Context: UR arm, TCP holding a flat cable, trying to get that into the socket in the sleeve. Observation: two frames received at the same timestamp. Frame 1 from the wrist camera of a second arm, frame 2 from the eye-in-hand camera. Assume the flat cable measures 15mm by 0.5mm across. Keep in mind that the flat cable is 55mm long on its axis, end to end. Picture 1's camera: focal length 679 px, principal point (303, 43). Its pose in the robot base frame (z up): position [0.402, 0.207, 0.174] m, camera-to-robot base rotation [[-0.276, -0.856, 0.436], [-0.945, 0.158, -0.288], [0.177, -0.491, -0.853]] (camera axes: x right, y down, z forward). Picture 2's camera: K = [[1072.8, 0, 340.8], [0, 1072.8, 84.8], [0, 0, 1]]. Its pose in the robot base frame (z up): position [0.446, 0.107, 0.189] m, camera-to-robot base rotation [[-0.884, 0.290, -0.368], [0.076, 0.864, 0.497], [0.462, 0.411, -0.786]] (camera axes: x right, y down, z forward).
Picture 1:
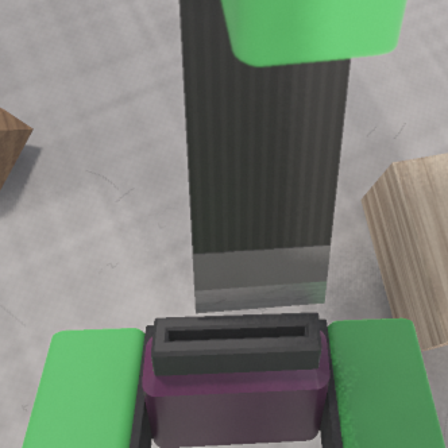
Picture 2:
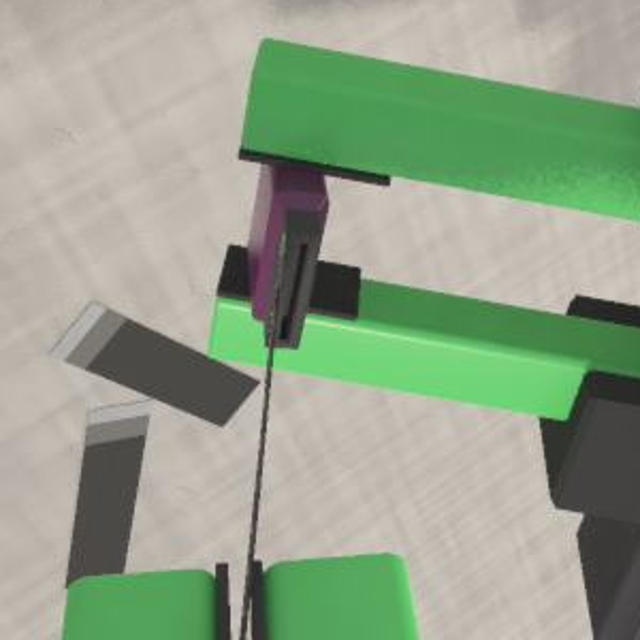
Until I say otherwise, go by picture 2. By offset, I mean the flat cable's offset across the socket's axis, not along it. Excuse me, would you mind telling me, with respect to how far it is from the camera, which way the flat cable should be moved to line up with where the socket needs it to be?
Farther from the camera
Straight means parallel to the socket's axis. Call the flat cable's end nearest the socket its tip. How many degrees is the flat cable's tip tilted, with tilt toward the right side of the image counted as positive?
7°
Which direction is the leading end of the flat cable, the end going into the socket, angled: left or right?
right
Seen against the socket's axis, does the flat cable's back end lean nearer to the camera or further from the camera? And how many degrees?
1° nearer
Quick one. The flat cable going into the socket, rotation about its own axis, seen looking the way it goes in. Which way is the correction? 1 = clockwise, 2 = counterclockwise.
1
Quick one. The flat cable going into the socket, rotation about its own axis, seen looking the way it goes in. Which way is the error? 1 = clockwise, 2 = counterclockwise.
2
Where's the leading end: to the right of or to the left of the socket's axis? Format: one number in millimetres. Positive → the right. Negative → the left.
-1.7
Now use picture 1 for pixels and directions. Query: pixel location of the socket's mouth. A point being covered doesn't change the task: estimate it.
(237, 332)
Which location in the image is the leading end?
(260, 306)
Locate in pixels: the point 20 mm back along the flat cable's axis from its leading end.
(264, 180)
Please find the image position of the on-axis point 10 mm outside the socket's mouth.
(237, 284)
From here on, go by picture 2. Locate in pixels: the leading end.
(278, 282)
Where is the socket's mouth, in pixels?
(293, 294)
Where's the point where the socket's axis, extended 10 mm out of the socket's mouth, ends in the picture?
(298, 349)
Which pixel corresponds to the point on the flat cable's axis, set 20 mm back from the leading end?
(266, 399)
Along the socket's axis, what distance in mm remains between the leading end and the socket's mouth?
1.1 mm
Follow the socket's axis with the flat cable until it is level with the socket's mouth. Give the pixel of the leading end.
(277, 276)
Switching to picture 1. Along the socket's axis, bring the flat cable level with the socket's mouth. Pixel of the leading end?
(260, 311)
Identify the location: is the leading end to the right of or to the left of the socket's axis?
right
